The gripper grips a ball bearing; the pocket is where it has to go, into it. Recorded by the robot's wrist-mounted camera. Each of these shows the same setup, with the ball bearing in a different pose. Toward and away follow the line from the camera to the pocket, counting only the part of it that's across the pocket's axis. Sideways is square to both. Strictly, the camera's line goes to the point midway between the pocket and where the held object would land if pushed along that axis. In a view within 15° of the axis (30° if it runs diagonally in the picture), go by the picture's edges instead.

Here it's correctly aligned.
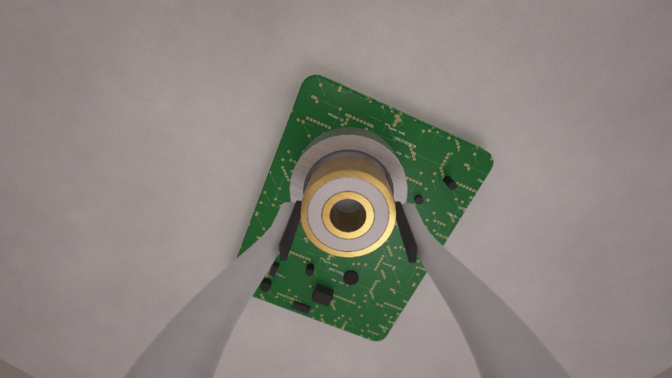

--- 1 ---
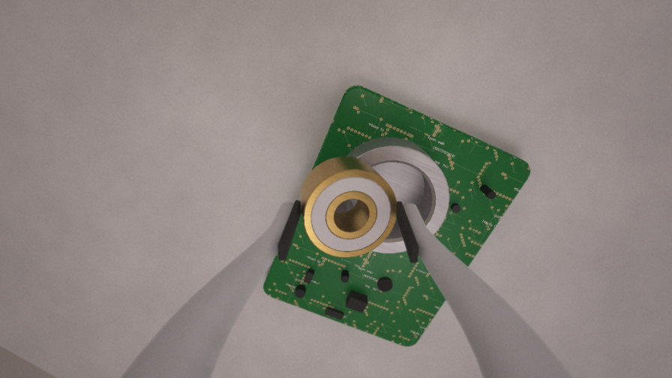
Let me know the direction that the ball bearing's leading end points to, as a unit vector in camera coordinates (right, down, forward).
[-0.18, -0.34, 0.92]
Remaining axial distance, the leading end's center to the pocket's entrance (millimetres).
5.8 mm

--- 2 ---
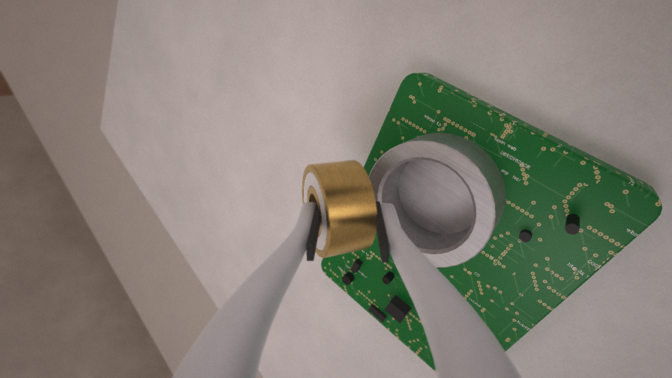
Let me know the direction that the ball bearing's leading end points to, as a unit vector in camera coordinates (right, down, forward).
[0.94, -0.12, 0.32]
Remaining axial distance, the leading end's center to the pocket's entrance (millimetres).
9.5 mm

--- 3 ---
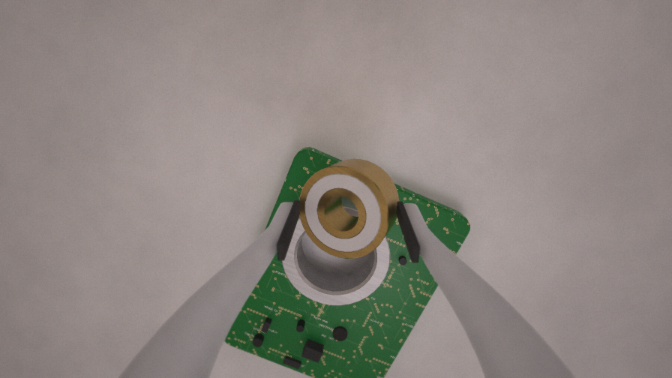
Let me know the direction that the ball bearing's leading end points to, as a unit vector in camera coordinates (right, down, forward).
[0.38, -0.23, 0.89]
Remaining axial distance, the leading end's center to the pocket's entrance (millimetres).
8.2 mm

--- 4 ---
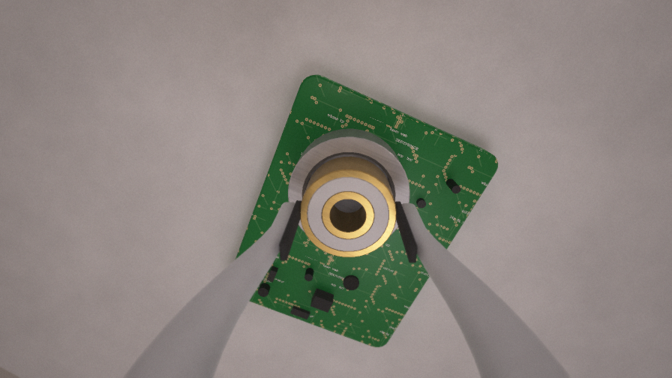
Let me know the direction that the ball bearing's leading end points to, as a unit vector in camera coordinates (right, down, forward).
[0.05, -0.35, 0.94]
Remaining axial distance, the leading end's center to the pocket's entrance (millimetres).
0.3 mm

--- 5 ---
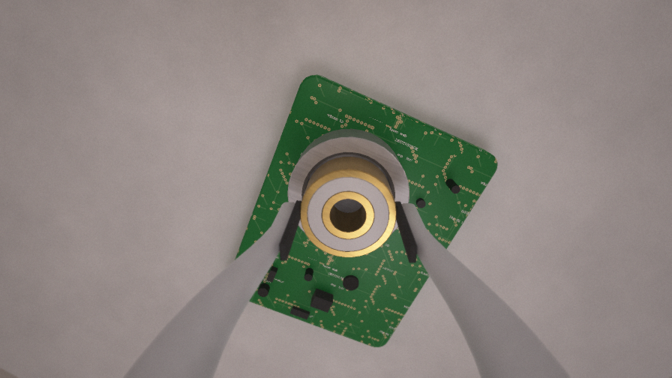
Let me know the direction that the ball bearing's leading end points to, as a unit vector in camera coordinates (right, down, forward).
[0.04, -0.35, 0.94]
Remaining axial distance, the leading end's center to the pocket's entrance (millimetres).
0.3 mm

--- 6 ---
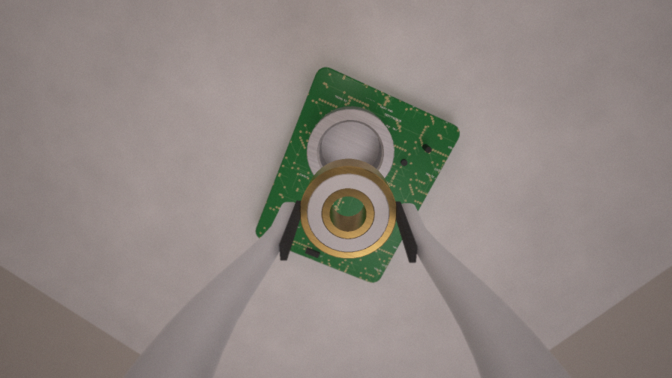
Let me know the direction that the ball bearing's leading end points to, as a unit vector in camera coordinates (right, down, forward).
[0.04, -0.24, 0.97]
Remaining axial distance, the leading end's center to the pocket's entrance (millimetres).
Unclear when looking along the axis: about 42 to 60 mm. A look from the side would help.

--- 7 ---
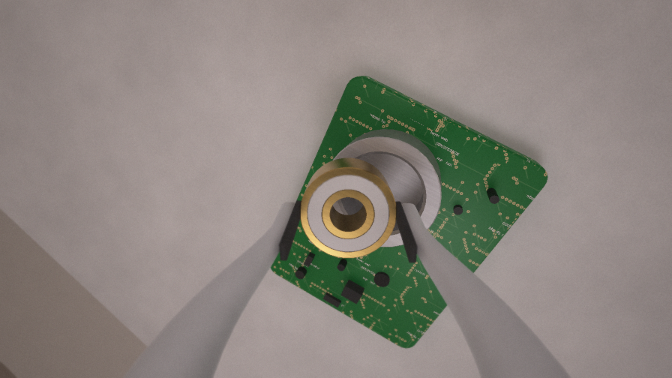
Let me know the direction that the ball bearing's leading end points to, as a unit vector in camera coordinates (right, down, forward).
[0.03, -0.28, 0.96]
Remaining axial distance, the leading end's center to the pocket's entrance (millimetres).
8.1 mm
